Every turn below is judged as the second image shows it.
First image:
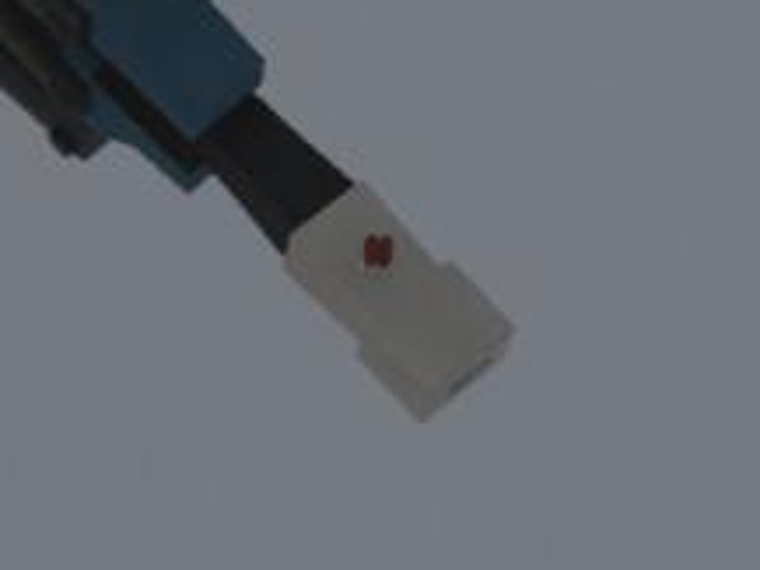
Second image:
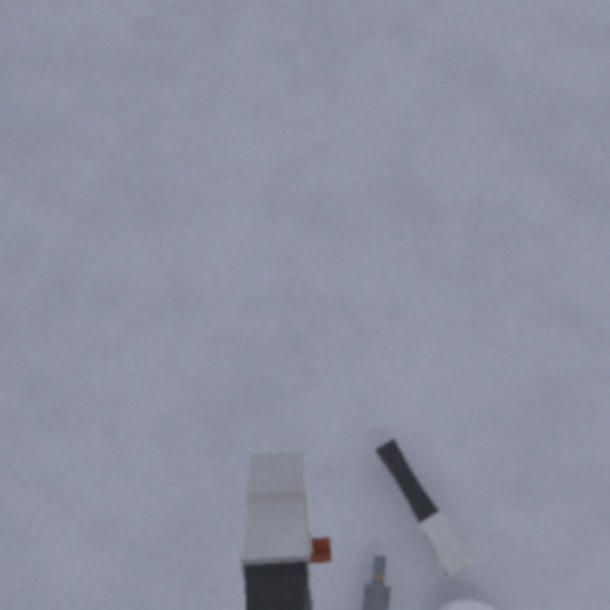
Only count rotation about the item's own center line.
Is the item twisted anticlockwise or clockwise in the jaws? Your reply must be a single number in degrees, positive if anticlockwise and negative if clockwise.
5
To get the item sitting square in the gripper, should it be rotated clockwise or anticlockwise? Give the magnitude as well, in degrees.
Clockwise, 5 degrees
